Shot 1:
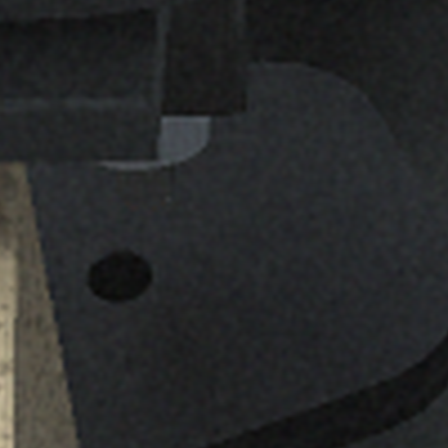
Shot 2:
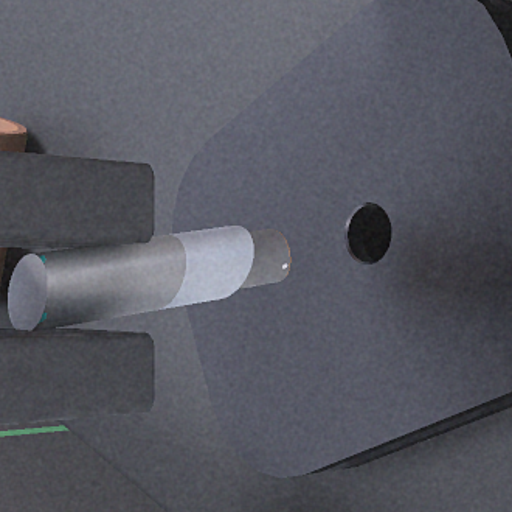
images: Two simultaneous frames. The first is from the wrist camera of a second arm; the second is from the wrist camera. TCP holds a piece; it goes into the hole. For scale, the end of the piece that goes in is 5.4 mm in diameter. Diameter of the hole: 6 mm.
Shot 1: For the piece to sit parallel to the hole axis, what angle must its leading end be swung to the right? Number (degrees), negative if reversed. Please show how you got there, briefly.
Leading end at (144, 191)
10 mm back along its center line: (152, 113)
If it were straight, that would be at (134, 124)
The difference has a component of 19.5 px to the right
At about 10.91 px/mm, that's 19.5 / 10.91 = 1.8 mm
Its tail end leans asin(1.8 / 10) = 10° that way, so its leading end points to the left
Final answer: 10
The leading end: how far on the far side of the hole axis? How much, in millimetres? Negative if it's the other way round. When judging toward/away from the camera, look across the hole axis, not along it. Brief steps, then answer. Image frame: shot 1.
Shot 1: leading end at (144, 191), hole at (120, 275)
Shot 2: leading end at (275, 255), hole at (367, 233)
Let g be the gap along the axis, d the offset away from shot 1's camera, and s the offset to the right in shot 1
s ≈ 3.4 mm
In shot 1 it looks 7.4 mm out along the axis: 0.6 g + 0.8 d - 0.01 s = 7.4
In shot 2 it looks 8.9 mm out along the axis: 0.67 g - 0.18 d + 0.72 s = 8.9
Solving: g = 10.1 mm, d = 1.7 mm
Final answer: 1.7
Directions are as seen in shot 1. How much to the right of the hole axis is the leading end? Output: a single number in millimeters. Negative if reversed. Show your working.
Leading end at (144, 191), hole at (120, 275)
Gap along the axis ≈ 10.0 mm
Pushed straight in, it lands at (153, 255)
Its miss has a component of 35.7 px to the right
Scale that way ≈ 10.37 px/mm
Offset = 35.7 / 10.37 = 3.4 mm
Final answer: 3.4
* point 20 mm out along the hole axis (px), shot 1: (99, 144)
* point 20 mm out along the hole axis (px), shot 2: (219, 227)
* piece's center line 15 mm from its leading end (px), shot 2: (143, 276)
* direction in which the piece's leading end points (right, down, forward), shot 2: [0.88, -0.14, 0.45]
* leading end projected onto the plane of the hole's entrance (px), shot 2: (345, 256)
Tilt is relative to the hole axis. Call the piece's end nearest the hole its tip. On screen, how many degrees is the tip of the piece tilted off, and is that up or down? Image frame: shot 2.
9°, up
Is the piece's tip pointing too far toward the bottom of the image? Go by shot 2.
No
